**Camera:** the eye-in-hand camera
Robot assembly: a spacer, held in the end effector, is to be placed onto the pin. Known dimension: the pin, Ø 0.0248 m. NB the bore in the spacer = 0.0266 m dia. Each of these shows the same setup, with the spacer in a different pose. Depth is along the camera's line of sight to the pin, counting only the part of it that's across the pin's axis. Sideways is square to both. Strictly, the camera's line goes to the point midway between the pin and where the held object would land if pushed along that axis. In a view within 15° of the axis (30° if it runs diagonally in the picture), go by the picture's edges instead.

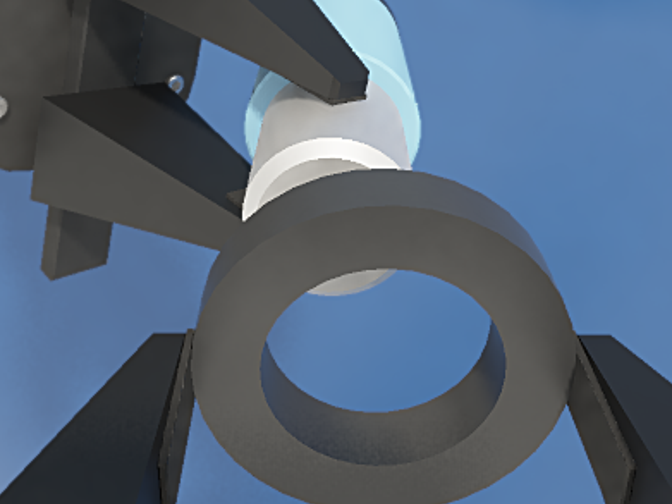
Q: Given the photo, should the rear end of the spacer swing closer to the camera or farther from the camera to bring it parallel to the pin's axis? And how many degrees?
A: 3° closer

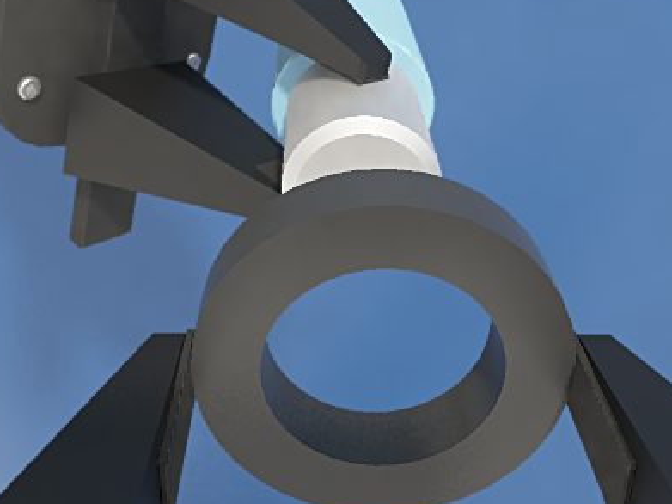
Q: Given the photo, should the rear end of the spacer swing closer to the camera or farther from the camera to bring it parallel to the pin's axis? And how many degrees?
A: 0°

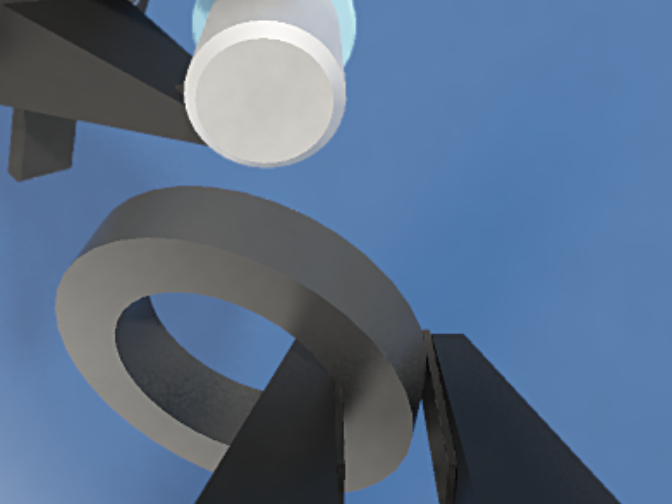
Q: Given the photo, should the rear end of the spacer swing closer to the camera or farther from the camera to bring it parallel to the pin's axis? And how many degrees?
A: 14° closer

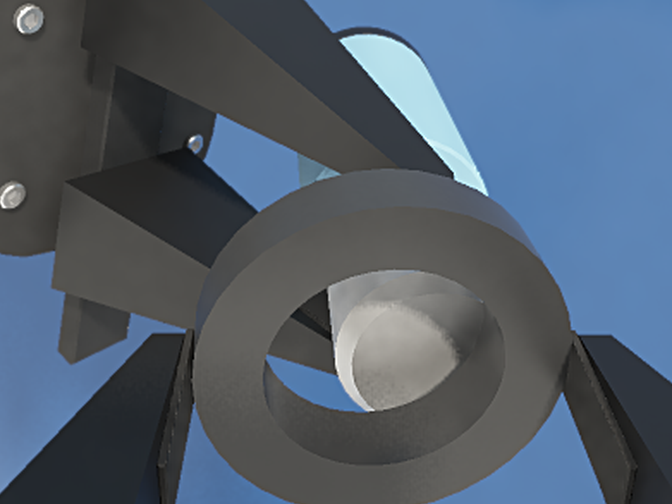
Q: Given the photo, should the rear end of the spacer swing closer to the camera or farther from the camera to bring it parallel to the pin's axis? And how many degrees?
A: 1° closer

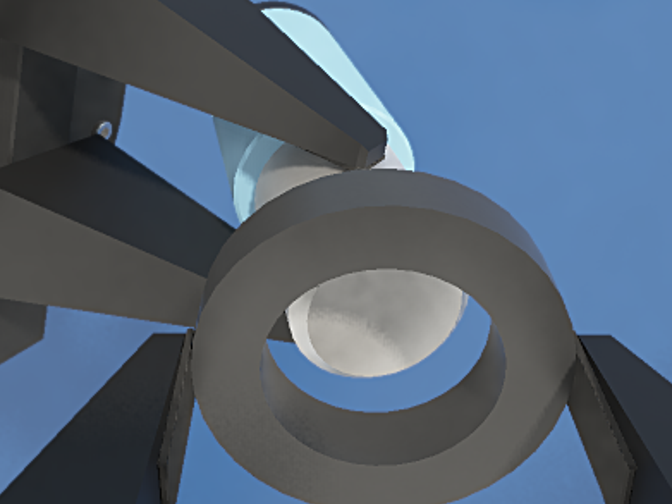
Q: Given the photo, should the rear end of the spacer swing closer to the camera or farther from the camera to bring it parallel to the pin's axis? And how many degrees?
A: 5° farther

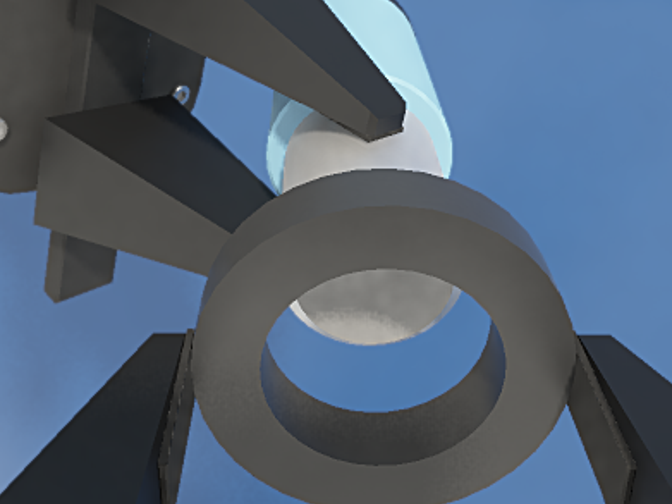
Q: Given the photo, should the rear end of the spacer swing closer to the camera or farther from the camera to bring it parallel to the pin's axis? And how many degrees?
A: 0°

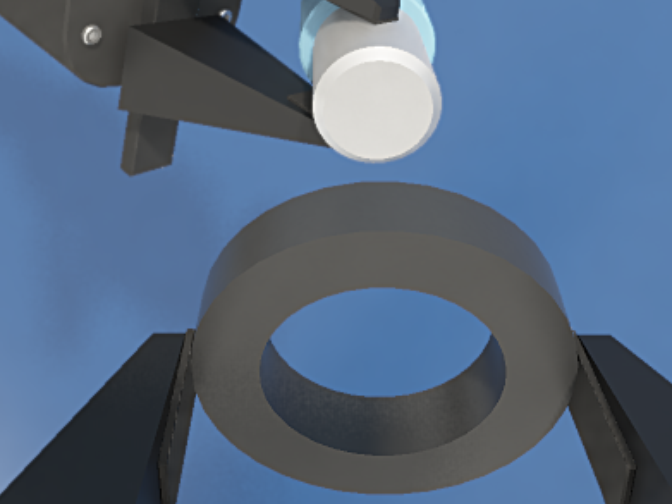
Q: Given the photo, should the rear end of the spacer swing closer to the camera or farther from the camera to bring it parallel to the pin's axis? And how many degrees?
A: 7° closer

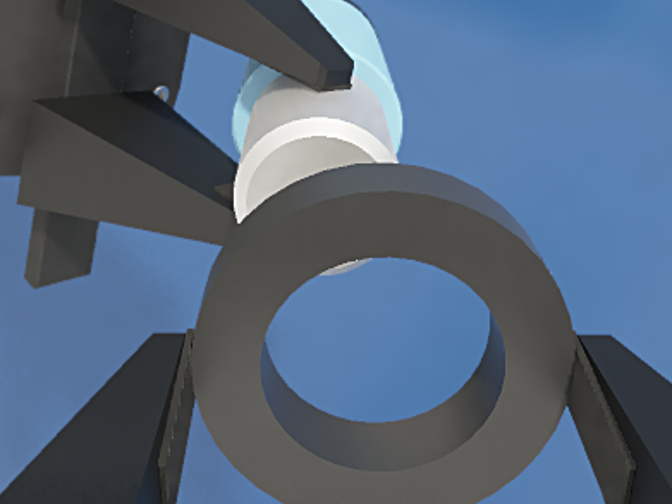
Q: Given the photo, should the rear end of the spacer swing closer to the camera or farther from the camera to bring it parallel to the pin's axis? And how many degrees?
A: 0°
